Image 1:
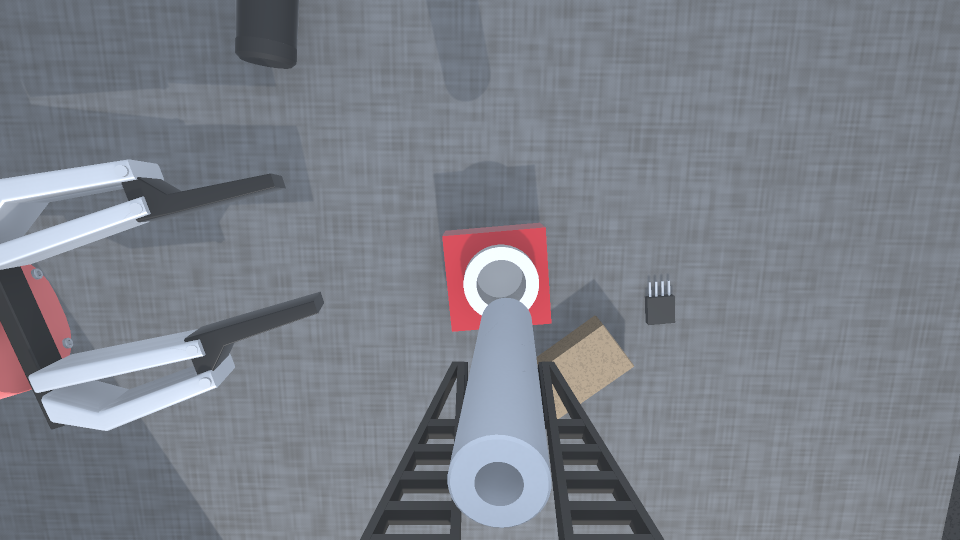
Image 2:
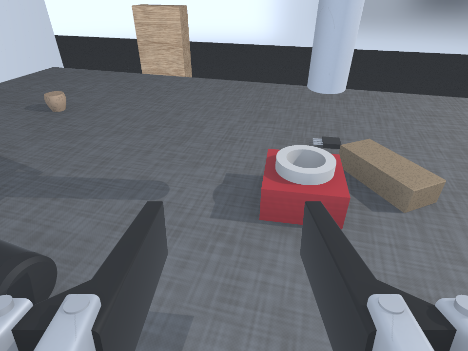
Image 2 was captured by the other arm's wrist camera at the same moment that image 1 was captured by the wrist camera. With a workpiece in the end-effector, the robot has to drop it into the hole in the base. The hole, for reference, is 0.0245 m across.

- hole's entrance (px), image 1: (501, 284)
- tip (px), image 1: (506, 322)
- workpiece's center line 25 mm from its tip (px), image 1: (505, 344)
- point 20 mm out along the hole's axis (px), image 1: (503, 294)
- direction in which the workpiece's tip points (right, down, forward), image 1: [0.07, -0.20, 0.98]
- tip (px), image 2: (326, 87)
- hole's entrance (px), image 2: (305, 158)
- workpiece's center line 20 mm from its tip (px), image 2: (332, 48)
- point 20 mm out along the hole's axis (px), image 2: (310, 128)
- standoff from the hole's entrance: 45 mm
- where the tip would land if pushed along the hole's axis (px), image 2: (314, 159)
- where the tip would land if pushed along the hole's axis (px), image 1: (501, 294)
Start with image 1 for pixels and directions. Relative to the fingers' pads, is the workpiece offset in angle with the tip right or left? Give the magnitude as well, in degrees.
right, 4.0 degrees
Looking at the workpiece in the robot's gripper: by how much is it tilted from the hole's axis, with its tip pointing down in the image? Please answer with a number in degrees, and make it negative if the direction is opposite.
-0.4
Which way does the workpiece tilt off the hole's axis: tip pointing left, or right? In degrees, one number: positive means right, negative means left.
4.0
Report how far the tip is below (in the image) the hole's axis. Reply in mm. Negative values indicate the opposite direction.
5
